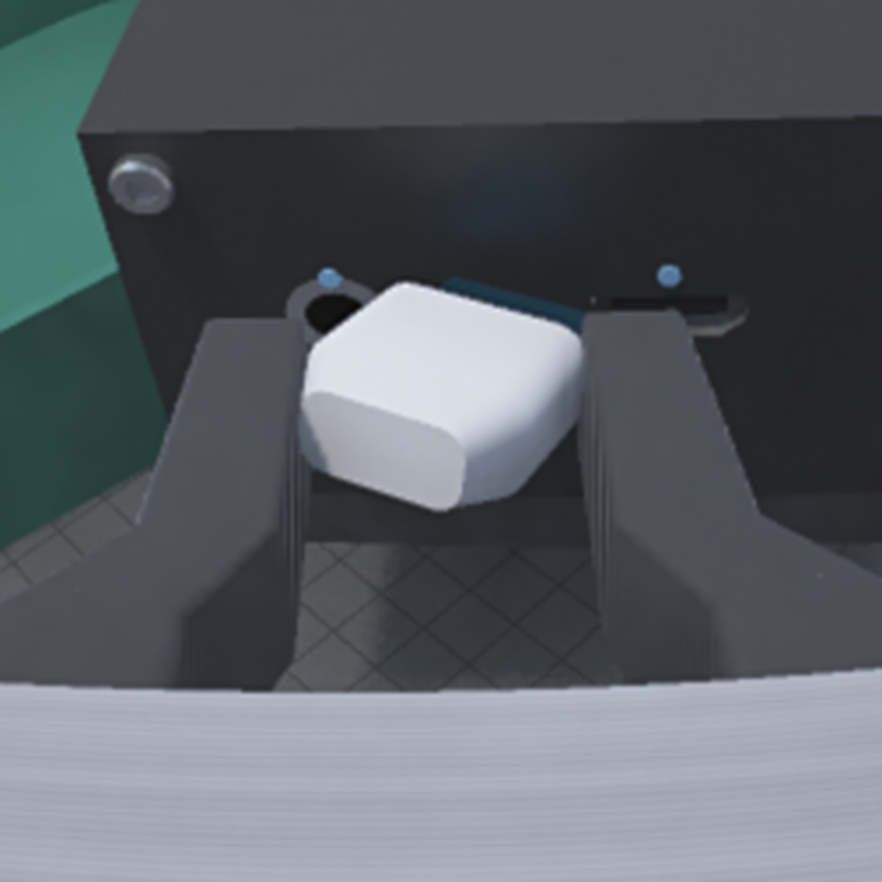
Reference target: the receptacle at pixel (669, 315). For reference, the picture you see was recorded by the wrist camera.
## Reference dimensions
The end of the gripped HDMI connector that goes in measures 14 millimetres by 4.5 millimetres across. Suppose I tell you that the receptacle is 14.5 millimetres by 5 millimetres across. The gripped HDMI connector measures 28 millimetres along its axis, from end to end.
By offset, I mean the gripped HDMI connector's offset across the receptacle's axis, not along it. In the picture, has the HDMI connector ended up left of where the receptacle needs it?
Yes

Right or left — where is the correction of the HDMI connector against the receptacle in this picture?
Right

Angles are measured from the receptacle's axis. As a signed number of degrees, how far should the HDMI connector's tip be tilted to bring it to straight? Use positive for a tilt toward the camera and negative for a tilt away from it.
+21°

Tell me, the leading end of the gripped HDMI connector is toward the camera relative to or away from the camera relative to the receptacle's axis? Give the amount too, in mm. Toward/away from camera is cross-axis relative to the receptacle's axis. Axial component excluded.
toward, 4.4 mm

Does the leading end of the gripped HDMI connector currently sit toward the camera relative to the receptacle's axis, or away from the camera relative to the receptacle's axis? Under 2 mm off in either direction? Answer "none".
toward

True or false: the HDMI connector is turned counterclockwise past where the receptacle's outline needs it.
False

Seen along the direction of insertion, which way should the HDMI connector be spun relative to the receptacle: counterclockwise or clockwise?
It should be spun counterclockwise.

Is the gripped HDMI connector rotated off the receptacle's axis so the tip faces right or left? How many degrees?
right, 19°
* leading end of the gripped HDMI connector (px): (522, 316)
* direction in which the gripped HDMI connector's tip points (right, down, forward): [0.44, -0.24, 0.87]
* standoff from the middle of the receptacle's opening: 5.3 mm
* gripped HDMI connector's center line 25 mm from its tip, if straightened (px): (500, 537)
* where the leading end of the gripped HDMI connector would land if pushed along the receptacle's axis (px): (526, 276)
